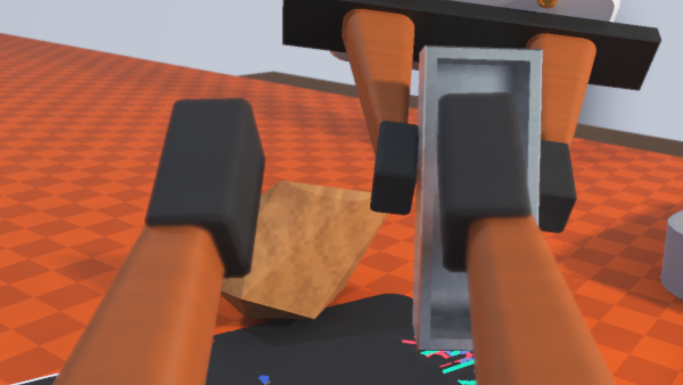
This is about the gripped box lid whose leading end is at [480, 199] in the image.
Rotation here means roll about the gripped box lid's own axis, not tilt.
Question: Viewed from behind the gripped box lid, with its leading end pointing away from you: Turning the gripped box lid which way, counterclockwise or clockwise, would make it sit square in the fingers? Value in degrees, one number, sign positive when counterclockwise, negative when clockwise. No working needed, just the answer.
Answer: 6
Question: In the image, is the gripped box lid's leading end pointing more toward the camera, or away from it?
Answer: toward
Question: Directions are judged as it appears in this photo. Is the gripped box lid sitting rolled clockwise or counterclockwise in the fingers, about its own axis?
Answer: counterclockwise
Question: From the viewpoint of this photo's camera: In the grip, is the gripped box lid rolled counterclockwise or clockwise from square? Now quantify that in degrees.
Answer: counterclockwise, 6°
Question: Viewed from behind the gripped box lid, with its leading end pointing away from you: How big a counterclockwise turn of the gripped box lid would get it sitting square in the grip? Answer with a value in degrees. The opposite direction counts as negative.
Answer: 6
